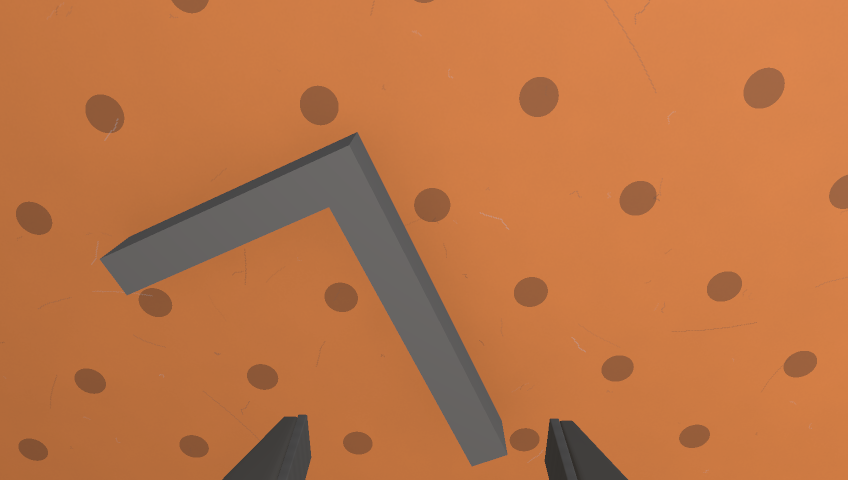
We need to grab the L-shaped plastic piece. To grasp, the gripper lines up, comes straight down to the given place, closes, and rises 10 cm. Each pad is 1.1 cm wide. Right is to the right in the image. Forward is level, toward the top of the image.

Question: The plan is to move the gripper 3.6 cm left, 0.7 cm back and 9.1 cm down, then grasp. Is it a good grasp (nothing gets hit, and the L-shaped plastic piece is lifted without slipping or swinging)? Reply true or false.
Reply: false

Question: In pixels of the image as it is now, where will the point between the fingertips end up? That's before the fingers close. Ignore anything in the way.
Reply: (327, 264)

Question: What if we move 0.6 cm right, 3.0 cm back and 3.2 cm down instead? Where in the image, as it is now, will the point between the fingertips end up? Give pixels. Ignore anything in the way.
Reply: (451, 438)

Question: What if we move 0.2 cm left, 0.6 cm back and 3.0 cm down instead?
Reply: (420, 368)

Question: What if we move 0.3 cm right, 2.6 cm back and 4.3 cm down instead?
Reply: (440, 400)

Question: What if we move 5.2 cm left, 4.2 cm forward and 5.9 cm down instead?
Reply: (231, 143)

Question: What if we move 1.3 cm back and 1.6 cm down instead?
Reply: (428, 432)

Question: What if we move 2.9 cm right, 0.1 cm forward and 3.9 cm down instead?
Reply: (541, 322)

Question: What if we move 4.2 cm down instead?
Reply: (429, 321)
